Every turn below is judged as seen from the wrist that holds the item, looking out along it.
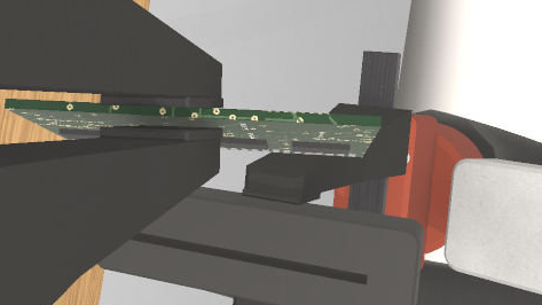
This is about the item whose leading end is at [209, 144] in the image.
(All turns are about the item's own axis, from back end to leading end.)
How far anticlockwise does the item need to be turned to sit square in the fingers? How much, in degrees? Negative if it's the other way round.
+1
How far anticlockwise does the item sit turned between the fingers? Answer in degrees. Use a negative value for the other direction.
-1
